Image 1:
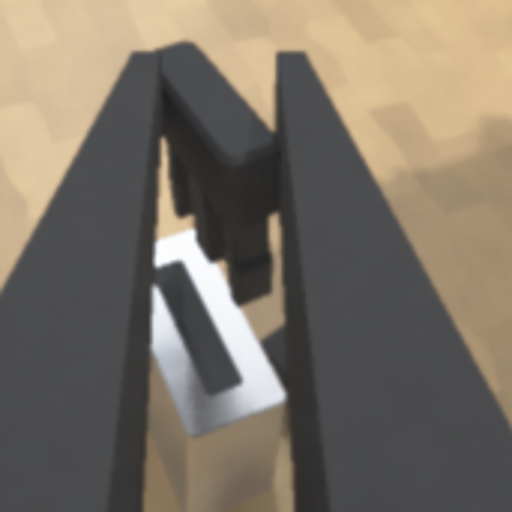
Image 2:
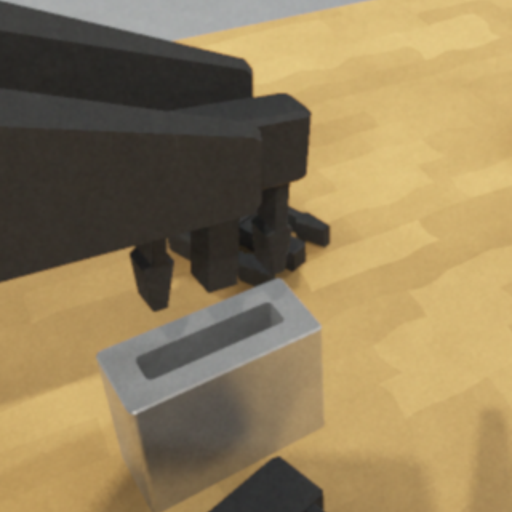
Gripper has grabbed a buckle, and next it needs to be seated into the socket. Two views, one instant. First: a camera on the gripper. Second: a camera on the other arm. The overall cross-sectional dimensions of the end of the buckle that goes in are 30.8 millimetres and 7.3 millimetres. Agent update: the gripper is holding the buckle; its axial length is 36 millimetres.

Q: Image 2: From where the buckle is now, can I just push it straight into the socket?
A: Not yet. Tilt the buckle's top 7° left and 5° towards the camera, pivoting on its bottom. Twist it 2° clockwise, as seen from its top. Move the buckle 1.9 mm left and 4.5 mm away from the camera. Then guide it straight in.
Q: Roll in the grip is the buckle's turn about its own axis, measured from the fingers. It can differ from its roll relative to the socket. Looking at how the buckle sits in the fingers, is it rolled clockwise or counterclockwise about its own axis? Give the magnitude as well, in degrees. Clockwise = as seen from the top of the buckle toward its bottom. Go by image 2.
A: counterclockwise, 26°
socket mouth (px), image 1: (194, 323)
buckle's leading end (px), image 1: (220, 249)
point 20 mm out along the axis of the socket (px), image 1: (196, 259)
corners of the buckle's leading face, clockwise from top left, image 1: (172, 210), (206, 197), (273, 292), (236, 308)
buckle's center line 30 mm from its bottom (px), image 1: (209, 122)
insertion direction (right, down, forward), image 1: [-0.03, 0.77, 0.64]
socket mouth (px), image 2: (212, 338)
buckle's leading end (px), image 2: (214, 281)
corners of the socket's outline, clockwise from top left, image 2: (133, 358), (269, 300), (286, 320), (147, 381)
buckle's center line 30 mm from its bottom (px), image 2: (216, 145)
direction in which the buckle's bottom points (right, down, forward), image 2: [-0.16, 0.85, 0.50]
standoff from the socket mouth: 20.4 mm
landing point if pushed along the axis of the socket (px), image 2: (223, 352)
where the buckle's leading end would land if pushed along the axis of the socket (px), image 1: (216, 314)
